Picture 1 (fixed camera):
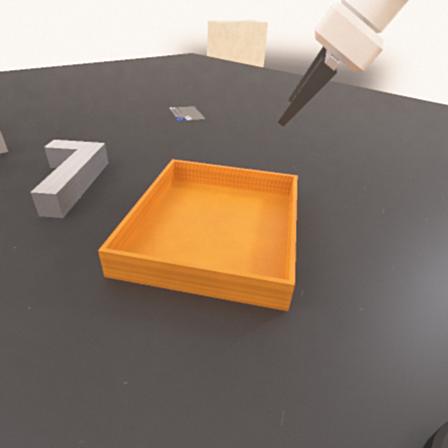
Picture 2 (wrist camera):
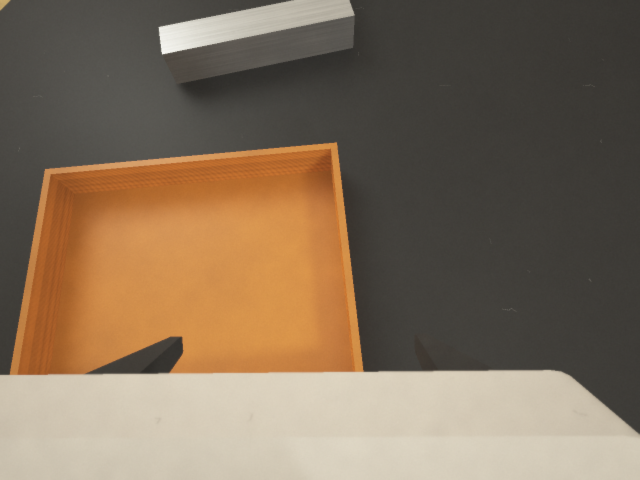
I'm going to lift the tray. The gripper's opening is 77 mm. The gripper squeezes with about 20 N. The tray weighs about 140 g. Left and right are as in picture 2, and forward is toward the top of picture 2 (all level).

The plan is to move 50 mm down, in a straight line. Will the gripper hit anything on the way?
No.
